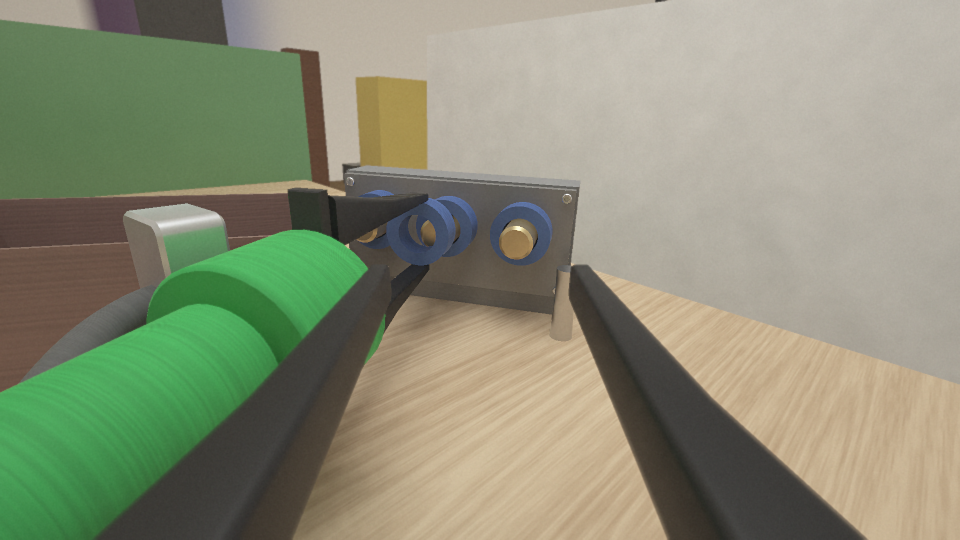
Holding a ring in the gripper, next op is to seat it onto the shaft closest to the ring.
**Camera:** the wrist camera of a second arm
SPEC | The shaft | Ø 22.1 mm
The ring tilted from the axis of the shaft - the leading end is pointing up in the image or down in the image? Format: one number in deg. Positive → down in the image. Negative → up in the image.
1

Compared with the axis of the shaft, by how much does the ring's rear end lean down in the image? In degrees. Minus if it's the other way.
-1

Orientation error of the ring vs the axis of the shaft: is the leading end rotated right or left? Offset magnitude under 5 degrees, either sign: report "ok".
ok

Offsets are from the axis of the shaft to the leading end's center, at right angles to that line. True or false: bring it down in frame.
True

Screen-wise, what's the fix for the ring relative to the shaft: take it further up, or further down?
Take it further down on the screen.

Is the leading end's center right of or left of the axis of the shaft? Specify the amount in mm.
6.3 mm left

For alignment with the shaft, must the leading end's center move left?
No
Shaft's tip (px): (435, 235)
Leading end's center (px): (425, 228)
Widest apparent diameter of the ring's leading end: 63 px
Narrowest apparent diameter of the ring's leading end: 56 px
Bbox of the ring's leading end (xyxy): [396, 197, 455, 258]
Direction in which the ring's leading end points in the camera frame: [0.23, -0.32, 0.92]
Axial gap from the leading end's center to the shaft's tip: 0.4 mm
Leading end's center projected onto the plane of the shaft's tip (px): (425, 228)
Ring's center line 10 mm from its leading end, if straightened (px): (420, 232)
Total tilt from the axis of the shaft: 1 degree
